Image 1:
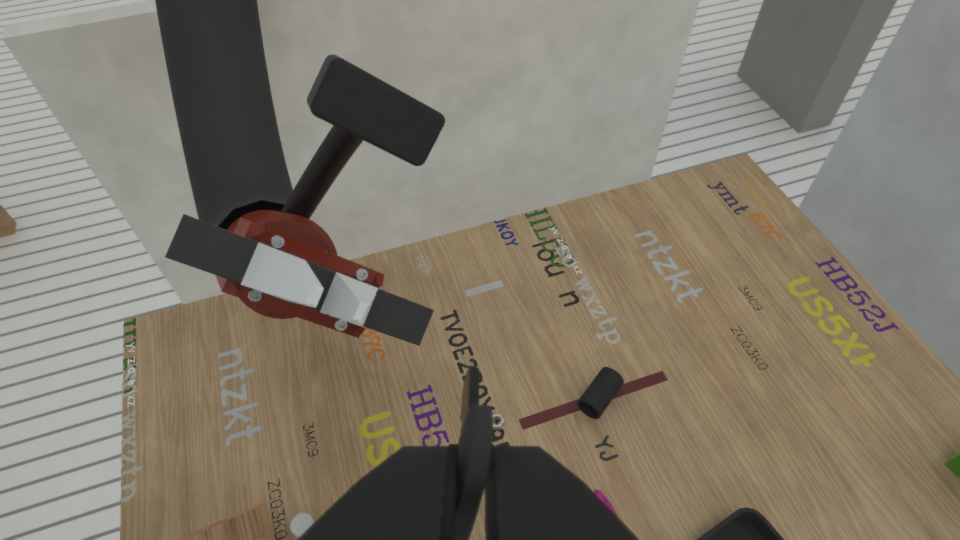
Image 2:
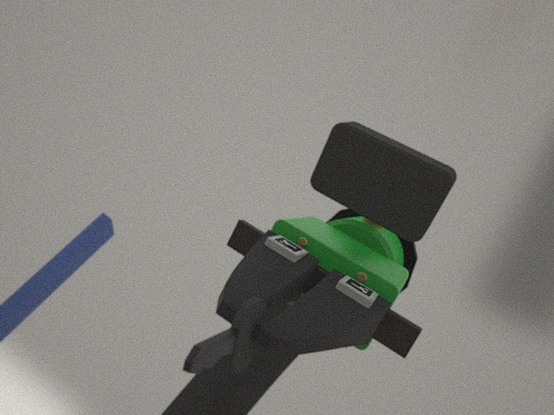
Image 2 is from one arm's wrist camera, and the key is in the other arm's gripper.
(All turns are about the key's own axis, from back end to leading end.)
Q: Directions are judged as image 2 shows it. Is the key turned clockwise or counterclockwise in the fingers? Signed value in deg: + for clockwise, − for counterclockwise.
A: -15

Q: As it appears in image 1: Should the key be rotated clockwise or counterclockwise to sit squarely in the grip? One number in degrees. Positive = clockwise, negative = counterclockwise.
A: -15
